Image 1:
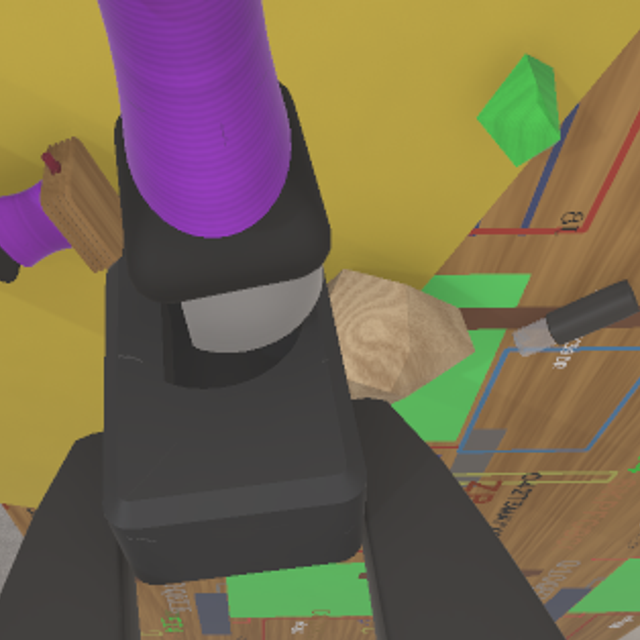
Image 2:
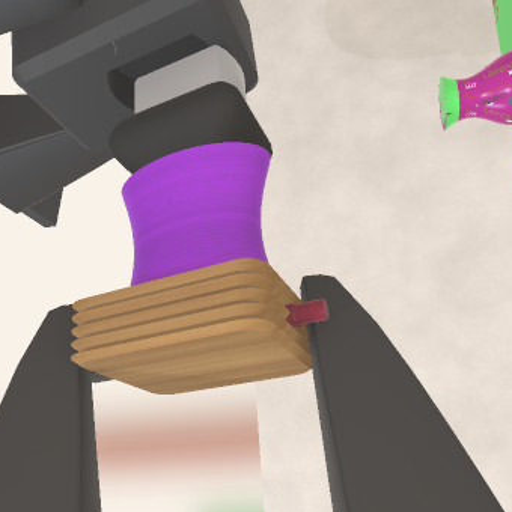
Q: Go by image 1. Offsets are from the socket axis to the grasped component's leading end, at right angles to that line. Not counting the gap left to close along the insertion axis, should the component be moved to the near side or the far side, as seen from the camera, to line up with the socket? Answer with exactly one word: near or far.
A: near
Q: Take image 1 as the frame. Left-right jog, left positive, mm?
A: 3.3 mm
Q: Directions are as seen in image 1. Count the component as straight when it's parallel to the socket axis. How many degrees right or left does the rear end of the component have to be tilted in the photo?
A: 2° right.
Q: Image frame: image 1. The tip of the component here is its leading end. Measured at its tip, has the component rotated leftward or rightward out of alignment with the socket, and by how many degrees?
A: Rightward, 2°
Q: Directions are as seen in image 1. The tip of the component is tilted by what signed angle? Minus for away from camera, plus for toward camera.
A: -3°
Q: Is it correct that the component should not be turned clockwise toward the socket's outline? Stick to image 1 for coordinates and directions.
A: No
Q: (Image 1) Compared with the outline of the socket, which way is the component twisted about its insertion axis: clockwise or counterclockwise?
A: It's twisted counterclockwise.
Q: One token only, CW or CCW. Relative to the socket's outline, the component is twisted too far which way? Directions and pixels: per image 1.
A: CCW
